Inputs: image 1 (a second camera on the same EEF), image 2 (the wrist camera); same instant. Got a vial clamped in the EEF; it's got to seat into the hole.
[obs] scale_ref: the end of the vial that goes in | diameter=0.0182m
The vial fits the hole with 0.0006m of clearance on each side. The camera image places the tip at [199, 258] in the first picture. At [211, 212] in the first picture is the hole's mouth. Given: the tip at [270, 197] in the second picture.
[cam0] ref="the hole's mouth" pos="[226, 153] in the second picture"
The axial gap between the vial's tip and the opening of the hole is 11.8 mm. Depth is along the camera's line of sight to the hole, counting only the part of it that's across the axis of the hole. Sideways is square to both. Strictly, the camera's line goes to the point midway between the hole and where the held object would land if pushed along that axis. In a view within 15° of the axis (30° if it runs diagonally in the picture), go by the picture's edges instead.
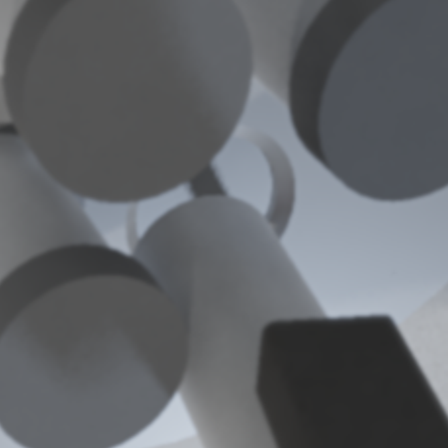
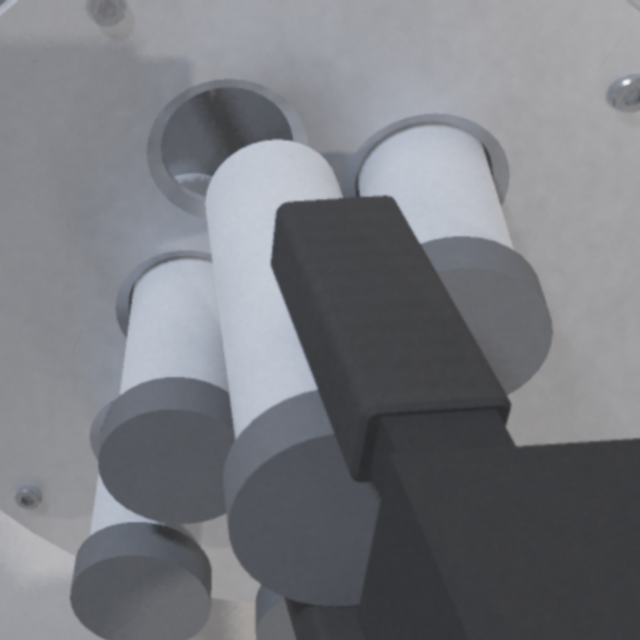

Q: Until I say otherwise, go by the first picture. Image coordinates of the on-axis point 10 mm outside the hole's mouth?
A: [241, 246]

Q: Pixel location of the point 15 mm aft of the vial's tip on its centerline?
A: [236, 327]

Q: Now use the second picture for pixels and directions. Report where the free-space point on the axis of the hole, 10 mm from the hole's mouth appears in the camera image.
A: [225, 187]

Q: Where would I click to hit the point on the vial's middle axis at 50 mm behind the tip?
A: [319, 409]

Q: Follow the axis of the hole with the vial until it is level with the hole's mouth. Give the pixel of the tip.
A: [270, 156]

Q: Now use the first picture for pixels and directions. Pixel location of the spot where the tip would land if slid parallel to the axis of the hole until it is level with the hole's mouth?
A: [165, 216]

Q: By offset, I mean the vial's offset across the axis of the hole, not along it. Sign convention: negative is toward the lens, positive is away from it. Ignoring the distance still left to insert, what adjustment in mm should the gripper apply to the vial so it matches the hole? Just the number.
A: 4.2

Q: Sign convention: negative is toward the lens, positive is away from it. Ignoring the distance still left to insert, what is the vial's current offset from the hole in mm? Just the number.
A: -4.2

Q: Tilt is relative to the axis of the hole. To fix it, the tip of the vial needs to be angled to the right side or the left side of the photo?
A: It needs to be angled to the left side.

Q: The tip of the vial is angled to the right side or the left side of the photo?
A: It is angled to the right side.
